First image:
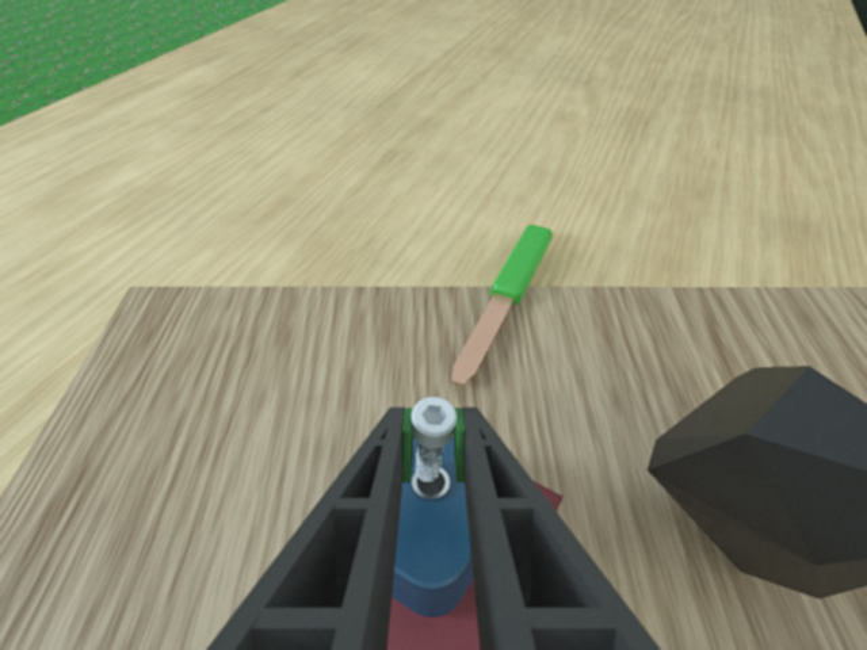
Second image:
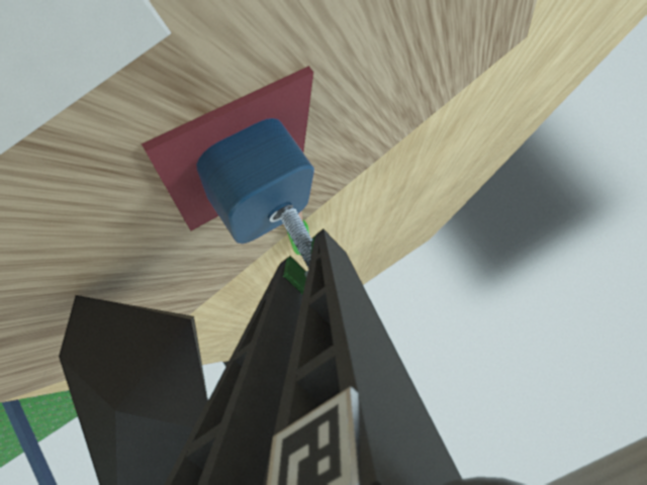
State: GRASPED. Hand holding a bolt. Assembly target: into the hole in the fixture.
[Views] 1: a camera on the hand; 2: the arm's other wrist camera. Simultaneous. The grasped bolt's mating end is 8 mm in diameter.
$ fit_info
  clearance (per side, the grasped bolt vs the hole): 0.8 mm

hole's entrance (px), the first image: [430, 481]
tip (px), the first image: [427, 470]
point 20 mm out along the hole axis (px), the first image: [430, 447]
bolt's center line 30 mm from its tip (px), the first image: [433, 425]
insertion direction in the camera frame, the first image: [0.00, 0.72, 0.70]
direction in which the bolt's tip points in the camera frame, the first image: [-0.06, 0.63, 0.77]
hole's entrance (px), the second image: [281, 213]
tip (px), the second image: [287, 213]
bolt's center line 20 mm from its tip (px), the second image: [308, 251]
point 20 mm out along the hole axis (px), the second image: [306, 250]
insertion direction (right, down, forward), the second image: [-0.56, -0.80, 0.21]
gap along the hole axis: 0.6 mm
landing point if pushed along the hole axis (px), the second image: [287, 212]
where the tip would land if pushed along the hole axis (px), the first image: [427, 471]
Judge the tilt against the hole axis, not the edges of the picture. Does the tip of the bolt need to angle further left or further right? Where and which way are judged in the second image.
Further left
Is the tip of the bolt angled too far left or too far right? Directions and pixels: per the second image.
Too far right
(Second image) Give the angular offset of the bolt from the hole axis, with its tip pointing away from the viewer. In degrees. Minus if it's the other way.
5
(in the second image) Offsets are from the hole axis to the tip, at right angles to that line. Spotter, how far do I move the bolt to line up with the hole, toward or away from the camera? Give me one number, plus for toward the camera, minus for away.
+3.1 mm
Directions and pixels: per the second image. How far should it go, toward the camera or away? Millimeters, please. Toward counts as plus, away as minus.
+3.1 mm
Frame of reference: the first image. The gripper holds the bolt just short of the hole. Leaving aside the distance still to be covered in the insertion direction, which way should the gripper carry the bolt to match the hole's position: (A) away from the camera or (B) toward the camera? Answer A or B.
B
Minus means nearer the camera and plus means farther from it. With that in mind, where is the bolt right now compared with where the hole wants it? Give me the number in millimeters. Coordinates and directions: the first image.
+3.7 mm
